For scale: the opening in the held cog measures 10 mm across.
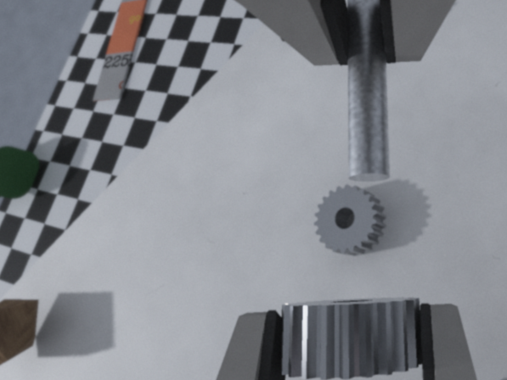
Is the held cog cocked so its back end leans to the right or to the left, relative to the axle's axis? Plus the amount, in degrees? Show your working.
Leading end at (351, 301)
10 mm back along its center line: (352, 348)
If it were straight, that would be at (352, 348)
The difference has a component of 0.0 px to the right
At about 4.43 px/mm, that's 0.0 / 4.43 = 0.0 mm
Its back end leans asin(0.0 / 10) = 0° that way
Answer: 0°
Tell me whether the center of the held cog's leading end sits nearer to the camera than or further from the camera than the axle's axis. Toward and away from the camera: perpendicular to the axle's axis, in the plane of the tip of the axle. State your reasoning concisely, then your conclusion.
Leading end at (351, 301), axle at (369, 177)
Gap along the axis ≈ 26.0 mm
Pushed straight on, it lands at (350, 190)
Its miss has a component of 12.3 px further from the camera
Scale that way ≈ 0.78 px/mm
Offset = 12.3 / 0.78 = 15.8 mm
Answer: Further
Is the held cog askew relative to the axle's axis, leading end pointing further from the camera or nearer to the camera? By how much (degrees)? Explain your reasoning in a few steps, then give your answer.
If it were straight, the held cog would be seen about 92° from end-on
It's seen about 92° from end-on
Its back end leans 92 - 92 = 0°
Answer: 0°
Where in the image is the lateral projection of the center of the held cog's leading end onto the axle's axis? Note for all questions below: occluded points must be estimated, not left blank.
(371, 303)
